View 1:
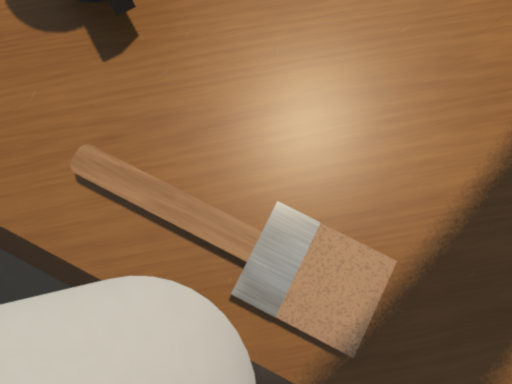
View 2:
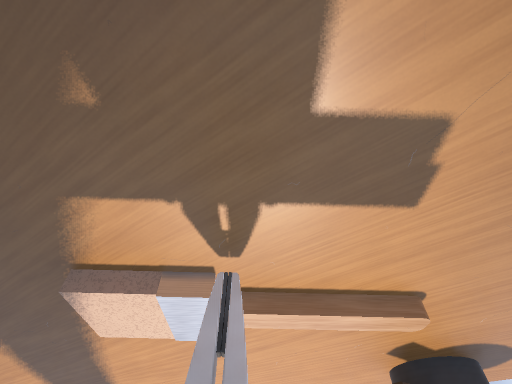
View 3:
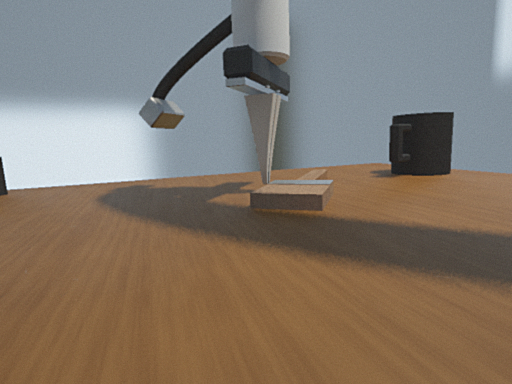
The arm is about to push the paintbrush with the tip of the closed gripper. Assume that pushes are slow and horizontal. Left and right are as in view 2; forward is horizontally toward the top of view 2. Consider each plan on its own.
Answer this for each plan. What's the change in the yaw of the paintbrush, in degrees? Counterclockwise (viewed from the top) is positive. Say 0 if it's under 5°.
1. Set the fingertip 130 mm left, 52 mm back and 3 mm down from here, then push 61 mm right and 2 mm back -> 0
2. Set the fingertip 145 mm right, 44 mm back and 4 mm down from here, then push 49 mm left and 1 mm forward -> 0
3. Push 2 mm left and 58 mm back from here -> -19
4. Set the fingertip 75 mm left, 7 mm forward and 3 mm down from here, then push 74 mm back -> 29
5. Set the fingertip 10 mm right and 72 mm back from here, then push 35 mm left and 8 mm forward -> -10
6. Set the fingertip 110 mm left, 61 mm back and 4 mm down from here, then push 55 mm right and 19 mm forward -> 0
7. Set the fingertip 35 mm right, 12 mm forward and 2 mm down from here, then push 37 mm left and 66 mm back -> -17
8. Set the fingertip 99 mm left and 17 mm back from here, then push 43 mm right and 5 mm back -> 0
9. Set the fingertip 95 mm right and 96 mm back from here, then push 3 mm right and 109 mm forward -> 27
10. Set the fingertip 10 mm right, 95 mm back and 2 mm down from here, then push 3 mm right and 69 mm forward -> 19
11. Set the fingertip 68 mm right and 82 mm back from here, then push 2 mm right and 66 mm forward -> 19
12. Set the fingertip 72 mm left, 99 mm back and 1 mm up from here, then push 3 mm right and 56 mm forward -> -12
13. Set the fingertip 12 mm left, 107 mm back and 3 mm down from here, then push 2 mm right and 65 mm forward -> 0
